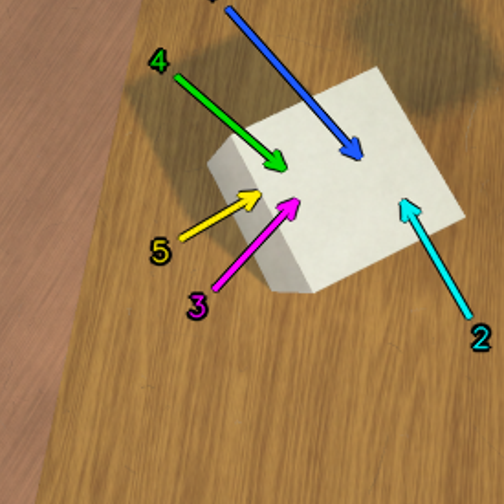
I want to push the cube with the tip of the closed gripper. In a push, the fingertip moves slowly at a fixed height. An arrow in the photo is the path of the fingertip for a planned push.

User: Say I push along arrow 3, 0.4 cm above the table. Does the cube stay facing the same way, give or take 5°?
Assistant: Yes.
